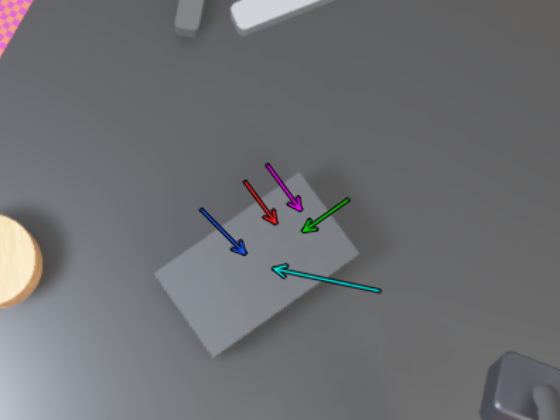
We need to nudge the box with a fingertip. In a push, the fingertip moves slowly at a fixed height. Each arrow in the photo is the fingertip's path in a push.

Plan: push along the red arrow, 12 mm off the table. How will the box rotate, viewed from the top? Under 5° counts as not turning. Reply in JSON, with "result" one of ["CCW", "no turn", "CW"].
{"result": "CW"}
